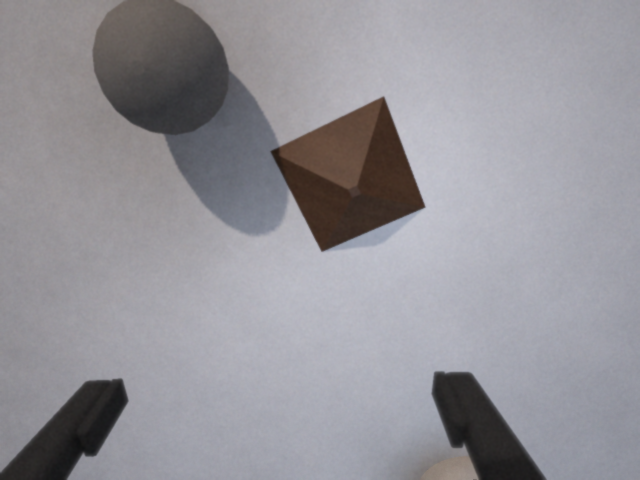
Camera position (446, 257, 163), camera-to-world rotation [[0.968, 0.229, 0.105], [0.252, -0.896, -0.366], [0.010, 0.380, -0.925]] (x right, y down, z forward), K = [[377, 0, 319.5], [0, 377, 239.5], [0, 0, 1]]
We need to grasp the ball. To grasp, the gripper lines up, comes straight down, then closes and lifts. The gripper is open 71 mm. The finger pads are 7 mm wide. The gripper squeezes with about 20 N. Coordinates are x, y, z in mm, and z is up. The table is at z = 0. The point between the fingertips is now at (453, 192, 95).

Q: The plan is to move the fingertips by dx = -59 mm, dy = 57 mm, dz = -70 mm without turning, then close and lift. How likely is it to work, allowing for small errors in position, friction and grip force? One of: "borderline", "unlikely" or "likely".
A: likely
